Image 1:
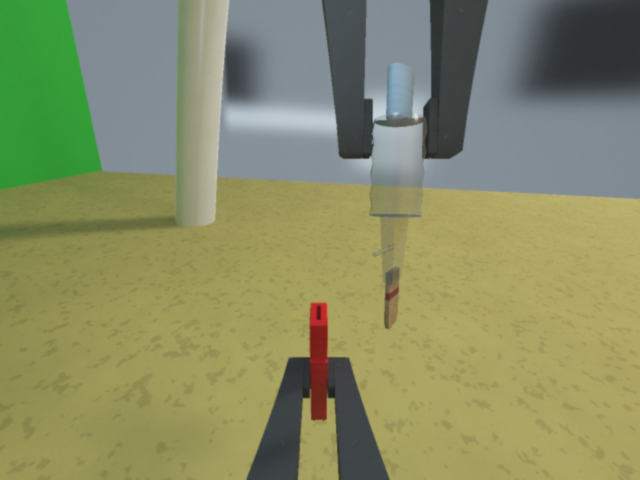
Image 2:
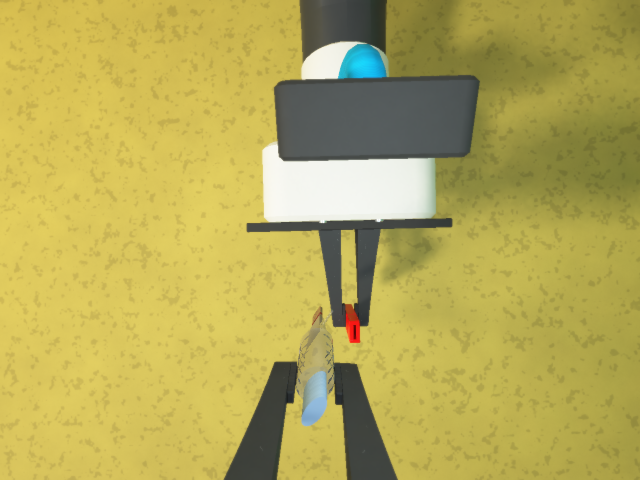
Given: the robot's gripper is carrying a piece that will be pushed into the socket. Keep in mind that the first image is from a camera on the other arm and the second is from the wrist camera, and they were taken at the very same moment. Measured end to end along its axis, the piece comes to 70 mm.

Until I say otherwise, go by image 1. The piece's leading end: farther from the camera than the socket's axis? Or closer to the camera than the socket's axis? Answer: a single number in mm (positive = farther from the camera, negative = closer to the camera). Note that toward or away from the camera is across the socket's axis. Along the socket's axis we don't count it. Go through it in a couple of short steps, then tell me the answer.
Image 1: tip at x=390, y=324, socket at x=318, y=312
Image 2: tip at x=317, y=310, socket at x=354, y=332
Let g be the gap along the axis, d the offset away from image 1's camera, and s the offset to the right in image 1
s ≈ 23.2 mm
In image 1 it looks -3.6 mm out along the axis: 0.81 g + 0.58 d - 0.08 s = -3.6
In image 2 it looks -17.4 mm out along the axis: 0.32 g + 0.85 d - 0.42 s = -17.4
Solving: g = 5.9 mm, d = -11.2 mm
Final answer: -11.2

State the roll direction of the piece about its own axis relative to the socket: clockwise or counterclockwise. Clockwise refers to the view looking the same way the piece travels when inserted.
clockwise

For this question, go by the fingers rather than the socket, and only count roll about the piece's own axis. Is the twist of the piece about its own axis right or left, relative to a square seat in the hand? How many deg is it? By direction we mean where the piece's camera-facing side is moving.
31° left

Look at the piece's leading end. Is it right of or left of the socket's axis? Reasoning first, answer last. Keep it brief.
Tip at x=390, y=324, socket at x=318, y=312
Gap along the axis ≈ 6.0 mm
Pushed straight in, it lands at x=389, y=341
Its miss has a component of 71.2 px right
Scale that way ≈ 3.07 px/mm
Offset = 71.2 / 3.07 = 23.2 mm
Final answer: right

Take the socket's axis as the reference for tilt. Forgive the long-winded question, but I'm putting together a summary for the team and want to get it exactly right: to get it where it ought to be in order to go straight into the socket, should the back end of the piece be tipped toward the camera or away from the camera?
Toward

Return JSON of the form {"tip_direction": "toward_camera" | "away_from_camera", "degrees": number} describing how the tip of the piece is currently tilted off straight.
{"tip_direction": "toward_camera", "degrees": 12}

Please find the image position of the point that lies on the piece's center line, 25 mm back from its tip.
x=394, y=241

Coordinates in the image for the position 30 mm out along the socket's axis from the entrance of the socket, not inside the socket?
x=318, y=232

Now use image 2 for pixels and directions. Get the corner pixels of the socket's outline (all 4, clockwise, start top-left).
x=353, y=324, x=355, y=324, x=356, y=339, x=353, y=339

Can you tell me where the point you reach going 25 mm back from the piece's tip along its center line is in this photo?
x=316, y=334

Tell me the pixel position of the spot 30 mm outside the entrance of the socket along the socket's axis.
x=362, y=352

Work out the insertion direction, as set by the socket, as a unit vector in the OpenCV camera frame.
[0.00, 0.03, 1.00]

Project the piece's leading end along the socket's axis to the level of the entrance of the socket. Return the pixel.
x=317, y=308

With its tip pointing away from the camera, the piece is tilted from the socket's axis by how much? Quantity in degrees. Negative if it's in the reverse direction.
-12

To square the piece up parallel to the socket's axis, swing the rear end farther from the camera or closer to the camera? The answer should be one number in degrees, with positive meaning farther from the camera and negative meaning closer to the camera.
-12
